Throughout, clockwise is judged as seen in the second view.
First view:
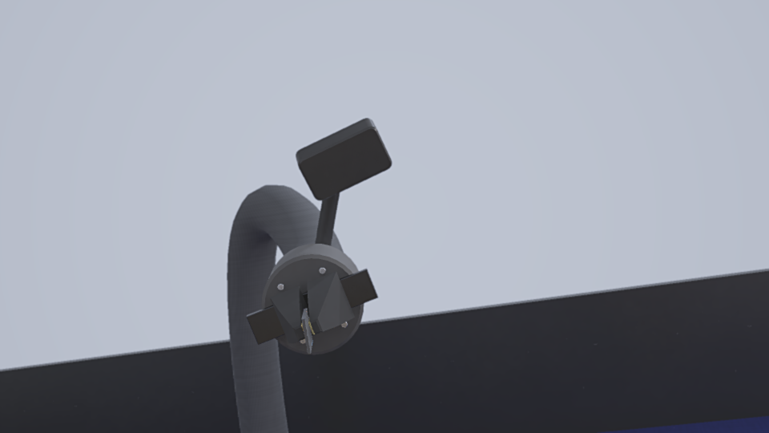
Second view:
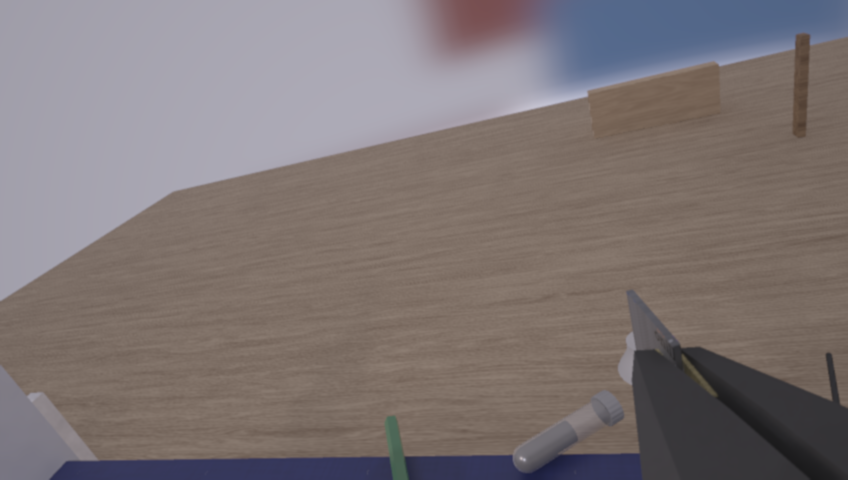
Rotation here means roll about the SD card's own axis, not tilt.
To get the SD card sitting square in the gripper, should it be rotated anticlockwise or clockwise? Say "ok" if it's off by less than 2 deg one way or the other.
clockwise
